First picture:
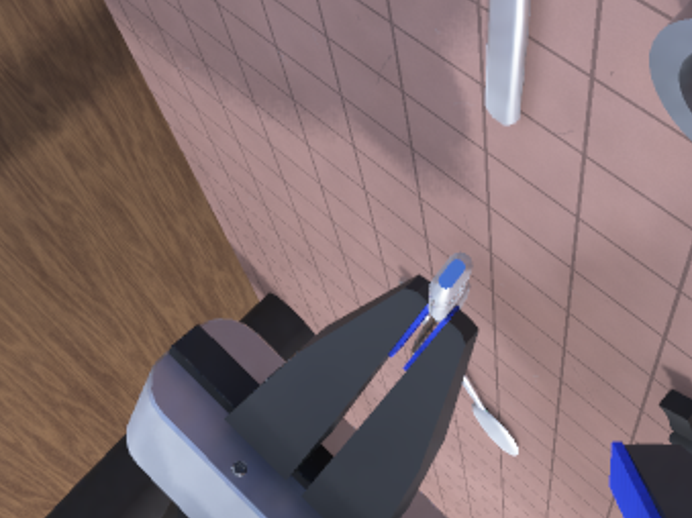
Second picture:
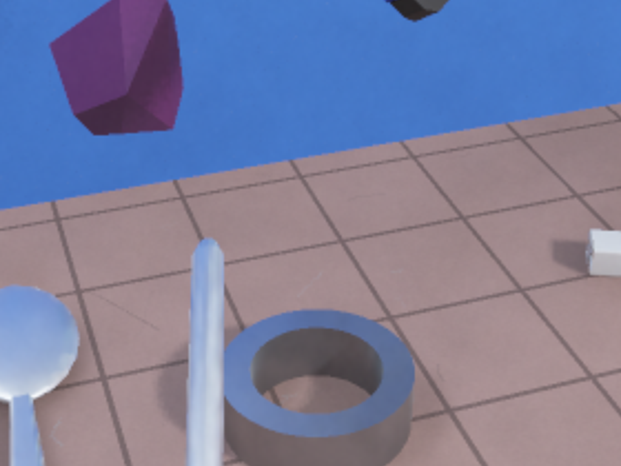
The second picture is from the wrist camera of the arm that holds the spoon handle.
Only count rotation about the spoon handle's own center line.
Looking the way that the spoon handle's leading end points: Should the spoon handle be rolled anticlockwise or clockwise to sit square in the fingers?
Anticlockwise
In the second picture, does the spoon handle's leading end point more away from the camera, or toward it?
Away
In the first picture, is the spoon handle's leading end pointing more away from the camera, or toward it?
Toward
